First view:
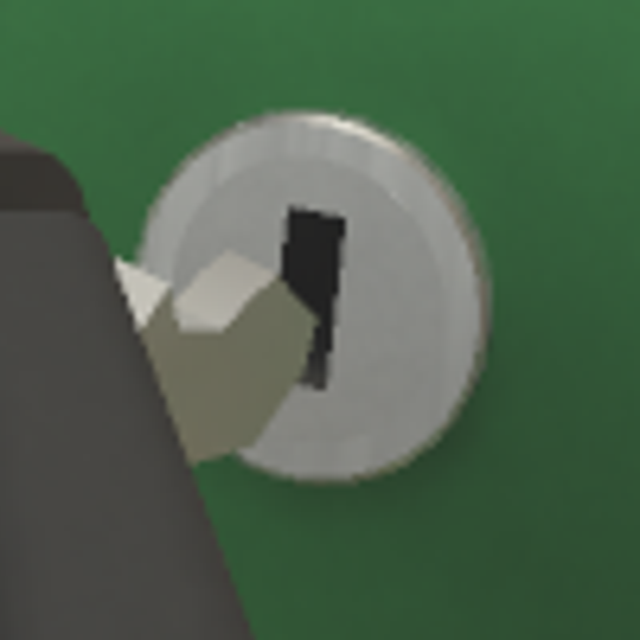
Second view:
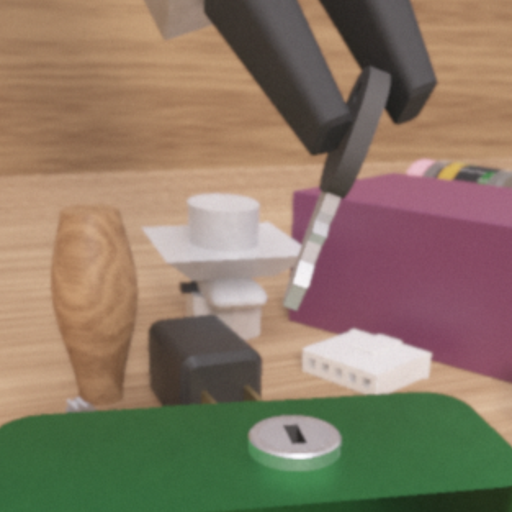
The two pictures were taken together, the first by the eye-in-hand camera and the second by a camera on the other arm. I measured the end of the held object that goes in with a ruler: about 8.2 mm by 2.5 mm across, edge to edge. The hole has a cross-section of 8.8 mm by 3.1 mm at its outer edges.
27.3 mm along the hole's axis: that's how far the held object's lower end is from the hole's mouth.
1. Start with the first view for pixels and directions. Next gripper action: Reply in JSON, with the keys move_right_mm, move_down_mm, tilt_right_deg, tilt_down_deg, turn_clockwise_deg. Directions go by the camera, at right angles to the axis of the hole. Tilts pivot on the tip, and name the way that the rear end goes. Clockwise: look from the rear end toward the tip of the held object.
{"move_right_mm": -3.0, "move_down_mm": 2.2, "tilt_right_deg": 19, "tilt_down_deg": 1, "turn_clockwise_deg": -9}
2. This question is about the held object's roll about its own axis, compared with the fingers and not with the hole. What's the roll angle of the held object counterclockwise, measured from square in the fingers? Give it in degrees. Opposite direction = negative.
-21
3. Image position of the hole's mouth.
(307, 297)
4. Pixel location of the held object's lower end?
(285, 332)
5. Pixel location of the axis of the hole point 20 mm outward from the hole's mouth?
(246, 357)
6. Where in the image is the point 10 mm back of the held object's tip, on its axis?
(171, 358)
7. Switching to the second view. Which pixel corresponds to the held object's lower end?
(289, 306)
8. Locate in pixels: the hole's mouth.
(294, 434)
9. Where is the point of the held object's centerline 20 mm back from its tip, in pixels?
(328, 200)
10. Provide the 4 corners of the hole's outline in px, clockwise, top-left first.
(282, 425), (297, 424), (307, 443), (292, 444)
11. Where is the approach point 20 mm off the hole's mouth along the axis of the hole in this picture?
(298, 339)
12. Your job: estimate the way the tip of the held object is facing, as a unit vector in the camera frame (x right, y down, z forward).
[-0.34, 0.90, 0.27]
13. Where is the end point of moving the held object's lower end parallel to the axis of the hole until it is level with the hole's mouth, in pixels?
(285, 441)
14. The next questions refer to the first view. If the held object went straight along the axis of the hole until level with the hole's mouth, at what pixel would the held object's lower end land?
(362, 255)
